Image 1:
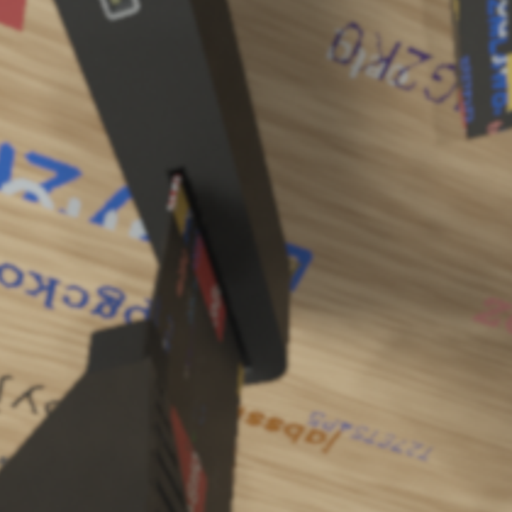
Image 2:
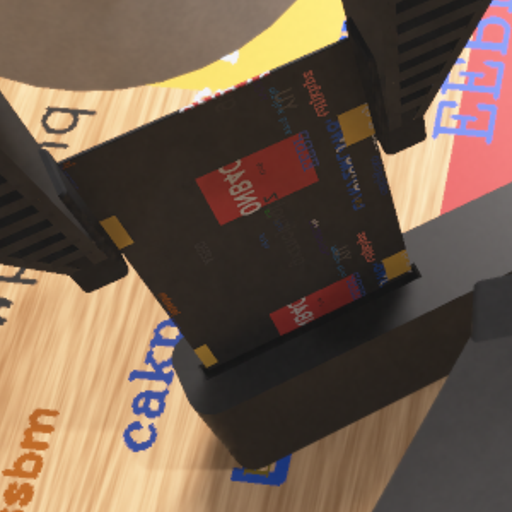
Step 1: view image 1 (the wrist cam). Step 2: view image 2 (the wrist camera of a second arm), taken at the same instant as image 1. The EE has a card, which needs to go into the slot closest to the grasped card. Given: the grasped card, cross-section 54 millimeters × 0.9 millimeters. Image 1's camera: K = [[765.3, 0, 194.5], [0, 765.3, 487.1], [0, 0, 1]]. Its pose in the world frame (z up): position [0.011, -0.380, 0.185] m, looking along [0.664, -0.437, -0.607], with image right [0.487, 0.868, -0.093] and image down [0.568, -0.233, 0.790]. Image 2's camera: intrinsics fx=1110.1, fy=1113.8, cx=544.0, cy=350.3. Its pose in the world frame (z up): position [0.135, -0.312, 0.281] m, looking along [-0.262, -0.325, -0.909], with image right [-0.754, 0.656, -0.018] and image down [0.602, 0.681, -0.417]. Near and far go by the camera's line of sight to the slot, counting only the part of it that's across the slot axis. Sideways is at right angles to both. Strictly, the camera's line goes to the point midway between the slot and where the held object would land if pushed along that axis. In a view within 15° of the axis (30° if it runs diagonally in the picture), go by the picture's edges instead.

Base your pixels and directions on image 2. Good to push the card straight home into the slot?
Yes. It's lined up and straight, so push it straight in.
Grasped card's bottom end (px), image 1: x=213, y=282
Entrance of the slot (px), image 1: x=214, y=282
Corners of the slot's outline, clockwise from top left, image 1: x=169, y=172, x=184, y=168, x=250, y=369, x=238, y=371
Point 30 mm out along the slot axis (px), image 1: x=203, y=373
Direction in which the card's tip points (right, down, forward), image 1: [0.09, -0.79, 0.60]
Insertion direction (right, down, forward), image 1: [0.09, -0.79, 0.61]
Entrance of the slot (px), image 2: x=311, y=320
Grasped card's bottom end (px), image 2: x=311, y=319
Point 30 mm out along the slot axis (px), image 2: x=283, y=260
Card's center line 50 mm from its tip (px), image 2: x=259, y=209
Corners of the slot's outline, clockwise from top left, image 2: x=200, y=367, x=413, y=265, x=418, y=276, x=205, y=378
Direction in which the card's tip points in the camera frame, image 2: [0.02, 0.42, 0.91]
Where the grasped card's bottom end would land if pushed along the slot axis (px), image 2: x=311, y=319
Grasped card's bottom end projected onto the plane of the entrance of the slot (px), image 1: x=213, y=281
